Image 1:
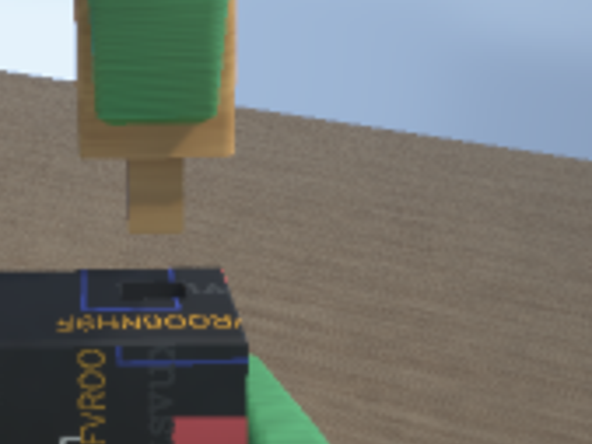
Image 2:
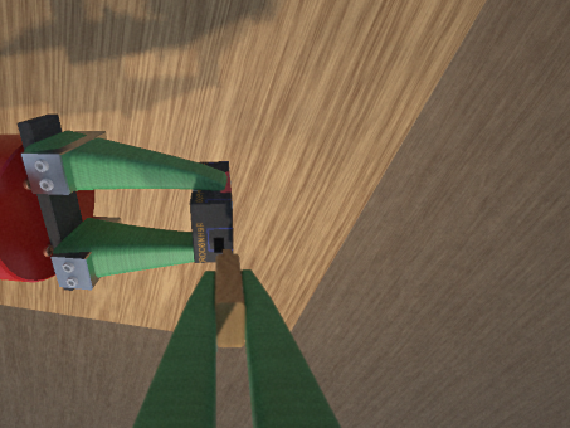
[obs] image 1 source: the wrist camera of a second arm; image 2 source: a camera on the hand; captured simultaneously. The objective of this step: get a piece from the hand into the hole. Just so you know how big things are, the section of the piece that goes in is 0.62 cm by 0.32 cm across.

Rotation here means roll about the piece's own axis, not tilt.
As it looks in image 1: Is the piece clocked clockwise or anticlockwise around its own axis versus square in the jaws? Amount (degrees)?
0.0°
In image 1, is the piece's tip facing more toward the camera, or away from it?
Away
